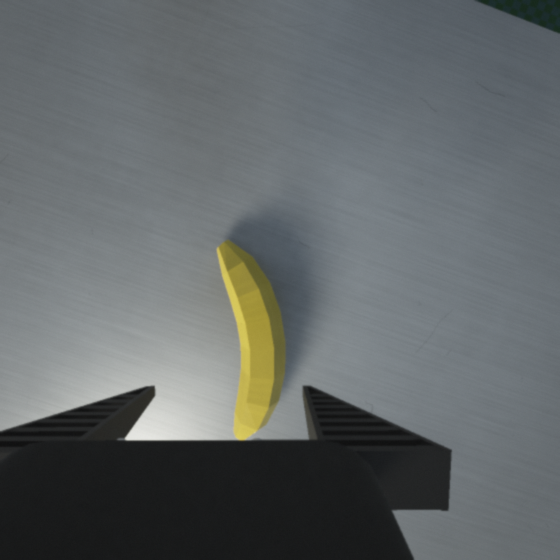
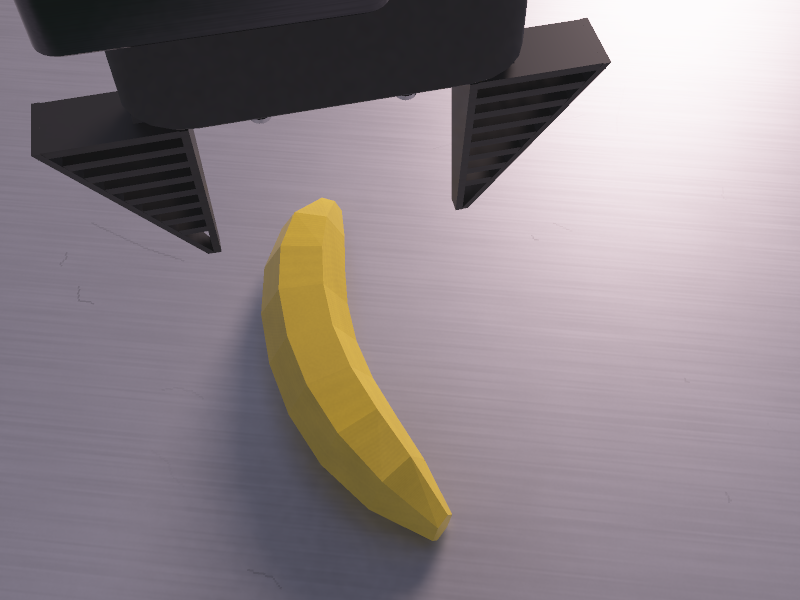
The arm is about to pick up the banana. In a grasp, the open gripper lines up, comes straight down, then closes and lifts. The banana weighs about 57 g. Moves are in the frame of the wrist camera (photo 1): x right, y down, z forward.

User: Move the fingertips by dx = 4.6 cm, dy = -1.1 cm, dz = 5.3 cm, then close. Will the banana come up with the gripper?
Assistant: No.

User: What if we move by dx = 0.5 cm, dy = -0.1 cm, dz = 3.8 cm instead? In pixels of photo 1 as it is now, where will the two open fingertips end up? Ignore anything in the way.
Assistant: (192, 363) and (306, 363)

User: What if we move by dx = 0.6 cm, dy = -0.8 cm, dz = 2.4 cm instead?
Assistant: (186, 358) and (310, 358)

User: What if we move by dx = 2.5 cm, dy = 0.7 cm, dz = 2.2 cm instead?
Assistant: (219, 387) and (344, 387)

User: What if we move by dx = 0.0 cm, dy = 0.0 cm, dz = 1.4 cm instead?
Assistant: (167, 380) and (300, 379)
